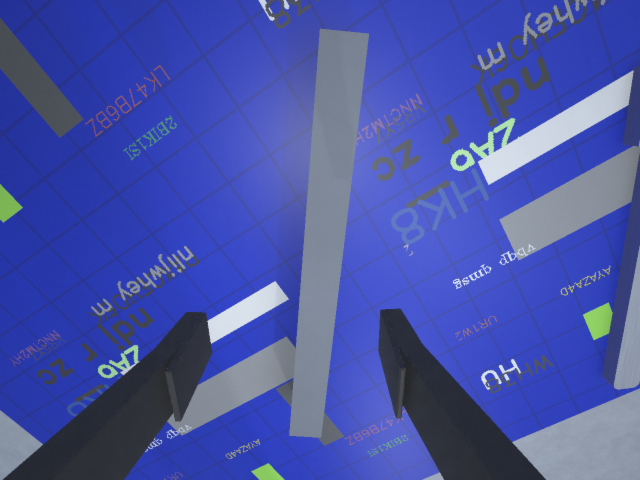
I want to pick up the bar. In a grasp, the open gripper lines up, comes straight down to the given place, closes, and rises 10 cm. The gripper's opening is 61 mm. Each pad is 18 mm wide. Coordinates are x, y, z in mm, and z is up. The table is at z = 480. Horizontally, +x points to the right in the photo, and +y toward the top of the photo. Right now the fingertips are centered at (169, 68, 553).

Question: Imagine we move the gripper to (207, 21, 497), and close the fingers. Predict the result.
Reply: A finger hits the bar on the way in.
